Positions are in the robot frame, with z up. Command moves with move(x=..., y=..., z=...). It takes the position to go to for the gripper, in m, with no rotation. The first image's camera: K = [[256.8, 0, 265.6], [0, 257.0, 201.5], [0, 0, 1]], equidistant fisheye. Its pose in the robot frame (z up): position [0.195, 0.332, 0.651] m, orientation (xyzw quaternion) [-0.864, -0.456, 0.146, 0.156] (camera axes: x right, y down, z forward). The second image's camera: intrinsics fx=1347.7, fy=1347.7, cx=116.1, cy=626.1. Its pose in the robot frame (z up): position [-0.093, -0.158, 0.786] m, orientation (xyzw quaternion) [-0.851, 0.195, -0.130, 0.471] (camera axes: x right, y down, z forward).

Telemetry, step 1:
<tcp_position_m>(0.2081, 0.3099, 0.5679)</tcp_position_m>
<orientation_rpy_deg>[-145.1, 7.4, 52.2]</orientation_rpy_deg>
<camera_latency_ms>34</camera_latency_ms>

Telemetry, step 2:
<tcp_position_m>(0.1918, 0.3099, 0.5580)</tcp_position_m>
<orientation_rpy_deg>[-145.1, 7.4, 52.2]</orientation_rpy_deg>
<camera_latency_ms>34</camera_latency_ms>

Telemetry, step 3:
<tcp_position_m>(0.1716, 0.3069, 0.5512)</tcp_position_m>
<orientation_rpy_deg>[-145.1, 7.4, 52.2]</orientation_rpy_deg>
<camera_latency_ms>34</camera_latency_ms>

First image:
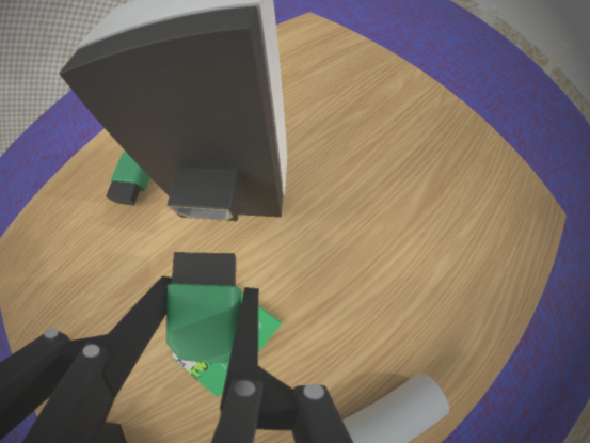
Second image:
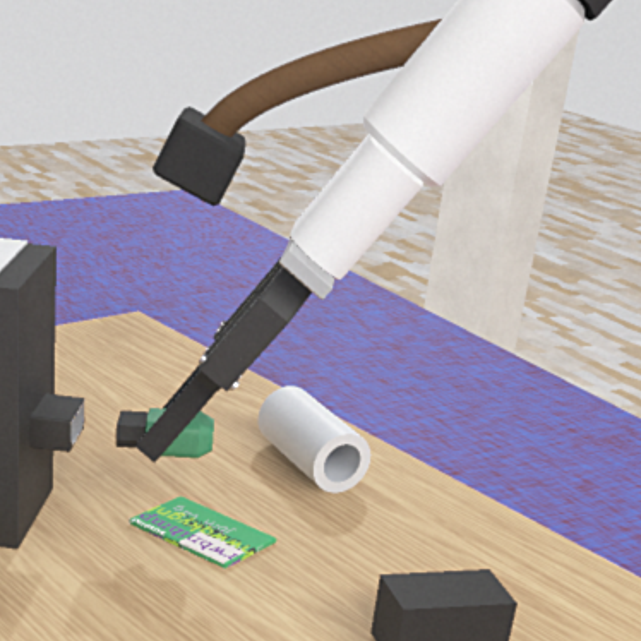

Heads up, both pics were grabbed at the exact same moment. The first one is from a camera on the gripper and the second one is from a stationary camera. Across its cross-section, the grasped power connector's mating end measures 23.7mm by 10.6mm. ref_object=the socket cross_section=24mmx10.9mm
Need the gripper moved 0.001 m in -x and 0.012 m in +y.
move(x=0.1706, y=0.3189, z=0.5512)
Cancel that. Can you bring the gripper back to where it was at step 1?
move(x=0.2081, y=0.3099, z=0.5679)
